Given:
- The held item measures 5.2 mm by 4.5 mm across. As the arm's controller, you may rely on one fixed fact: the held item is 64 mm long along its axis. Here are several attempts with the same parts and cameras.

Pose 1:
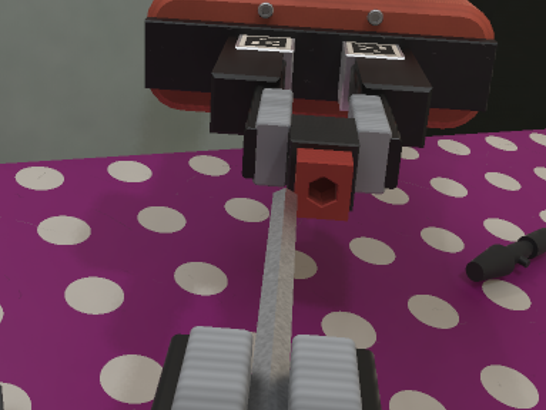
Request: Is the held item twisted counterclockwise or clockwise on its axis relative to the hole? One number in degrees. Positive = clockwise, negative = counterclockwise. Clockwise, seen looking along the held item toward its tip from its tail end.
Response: 0
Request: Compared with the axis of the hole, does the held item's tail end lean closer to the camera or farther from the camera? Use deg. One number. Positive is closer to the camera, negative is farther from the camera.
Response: 0
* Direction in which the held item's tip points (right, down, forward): [0.07, -0.34, 0.94]

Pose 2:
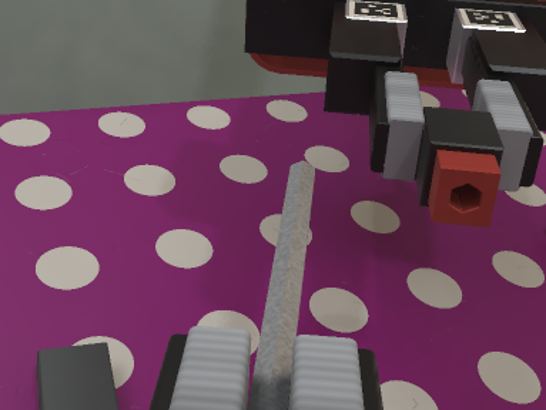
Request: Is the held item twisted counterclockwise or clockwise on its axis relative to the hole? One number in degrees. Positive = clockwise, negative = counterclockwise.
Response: 0
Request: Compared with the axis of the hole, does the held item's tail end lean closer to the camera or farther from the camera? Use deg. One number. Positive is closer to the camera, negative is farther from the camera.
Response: 0
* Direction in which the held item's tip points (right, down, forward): [0.12, -0.45, 0.89]

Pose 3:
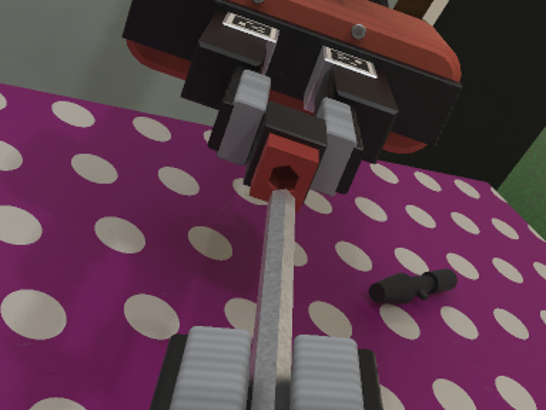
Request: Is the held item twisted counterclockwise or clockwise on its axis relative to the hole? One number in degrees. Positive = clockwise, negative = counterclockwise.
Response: 0
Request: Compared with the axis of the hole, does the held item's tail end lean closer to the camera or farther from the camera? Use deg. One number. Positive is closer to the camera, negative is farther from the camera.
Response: 0
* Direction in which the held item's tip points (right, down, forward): [0.06, -0.34, 0.94]
